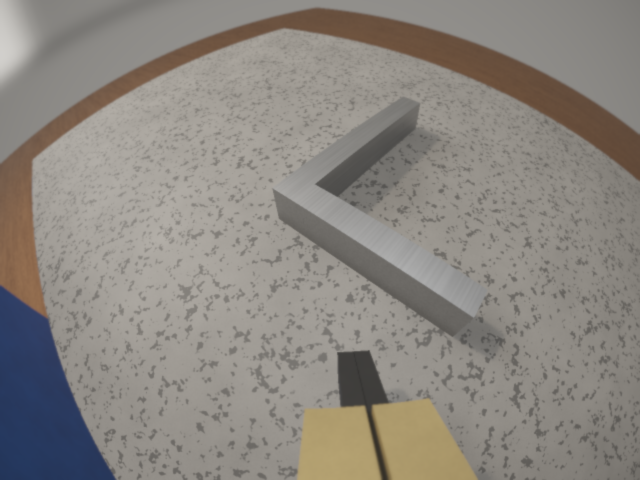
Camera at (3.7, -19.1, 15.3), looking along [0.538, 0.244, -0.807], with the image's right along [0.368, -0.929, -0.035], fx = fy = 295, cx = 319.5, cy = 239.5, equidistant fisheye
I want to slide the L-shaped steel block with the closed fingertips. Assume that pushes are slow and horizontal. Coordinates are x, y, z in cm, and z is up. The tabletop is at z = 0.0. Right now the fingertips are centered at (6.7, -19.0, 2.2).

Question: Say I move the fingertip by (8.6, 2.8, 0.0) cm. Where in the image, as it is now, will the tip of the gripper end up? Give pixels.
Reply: (353, 209)

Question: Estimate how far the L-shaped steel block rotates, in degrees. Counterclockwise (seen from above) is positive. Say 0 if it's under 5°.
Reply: 0
